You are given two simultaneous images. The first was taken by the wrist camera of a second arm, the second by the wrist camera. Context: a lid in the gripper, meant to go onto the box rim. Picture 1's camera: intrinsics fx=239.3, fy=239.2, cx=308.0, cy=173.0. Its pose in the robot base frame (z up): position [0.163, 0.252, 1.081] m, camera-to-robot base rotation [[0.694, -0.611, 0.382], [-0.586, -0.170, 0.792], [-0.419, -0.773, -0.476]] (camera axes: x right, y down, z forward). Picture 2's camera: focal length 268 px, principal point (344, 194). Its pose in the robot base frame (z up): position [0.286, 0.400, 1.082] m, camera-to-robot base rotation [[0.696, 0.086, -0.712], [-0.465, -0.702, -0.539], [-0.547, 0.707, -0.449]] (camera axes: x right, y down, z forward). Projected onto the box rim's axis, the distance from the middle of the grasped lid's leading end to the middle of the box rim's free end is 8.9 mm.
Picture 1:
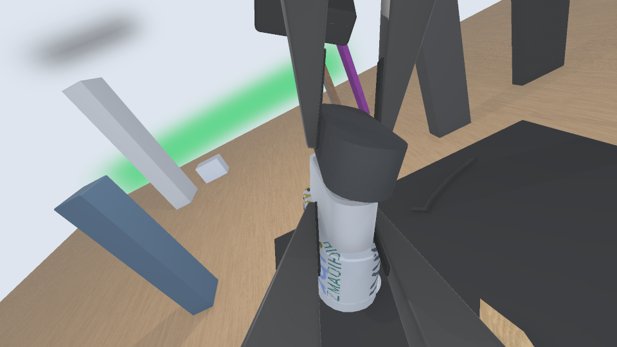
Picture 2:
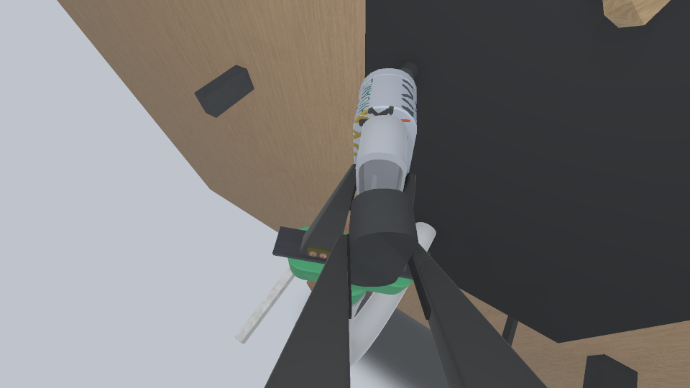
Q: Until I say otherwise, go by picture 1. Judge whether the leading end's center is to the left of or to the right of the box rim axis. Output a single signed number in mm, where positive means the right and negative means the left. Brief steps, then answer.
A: Leading end at (343, 161), box rim at (338, 172)
Gap along the axis ≈ 8.9 mm
Pushed straight on, it lands at (342, 180)
Its miss has a component of 4.9 px to the right
Scale that way ≈ 2.32 px/mm
Offset = 4.9 / 2.32 = 2.1 mm
Answer: 2.1
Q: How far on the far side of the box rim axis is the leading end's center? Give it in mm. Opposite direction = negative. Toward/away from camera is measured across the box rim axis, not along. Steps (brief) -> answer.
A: Picture 1: leading end at (343, 161), box rim at (338, 172)
Picture 2: leading end at (374, 228), box rim at (378, 200)
Let g be the gap along the axis, d the offset away from picture 1's camera, and s the offset to the right in picture 1
s ≈ 2.1 mm
In picture 1 it looks 4.6 mm out along the axis: 0.91 g + 0.41 d = 4.6
In picture 2 it looks 12.3 mm out along the axis: 0.81 g - 0.56 d + 0.17 s = 12.3
Solving: g = 8.9 mm, d = -8.5 mm
Answer: -8.5
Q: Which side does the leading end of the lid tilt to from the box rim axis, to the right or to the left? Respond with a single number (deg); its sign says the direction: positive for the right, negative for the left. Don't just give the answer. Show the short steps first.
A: Leading end at (343, 161)
10 mm back along its center line: (349, 137)
If it were straight, that would be at (345, 137)
The difference has a component of 3.8 px to the right
At about 2.63 px/mm, that's 3.8 / 2.63 = 1.4 mm
Its back end leans asin(1.4 / 10) = 8° that way, so its leading end points to the left
Answer: -8
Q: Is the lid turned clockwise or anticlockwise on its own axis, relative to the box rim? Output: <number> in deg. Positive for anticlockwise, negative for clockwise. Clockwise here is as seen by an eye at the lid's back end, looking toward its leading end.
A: -5
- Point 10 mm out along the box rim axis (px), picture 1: (339, 151)
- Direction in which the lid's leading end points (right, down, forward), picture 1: [-0.13, 0.89, 0.44]
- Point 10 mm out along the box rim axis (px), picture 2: (376, 220)
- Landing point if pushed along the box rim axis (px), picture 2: (376, 211)
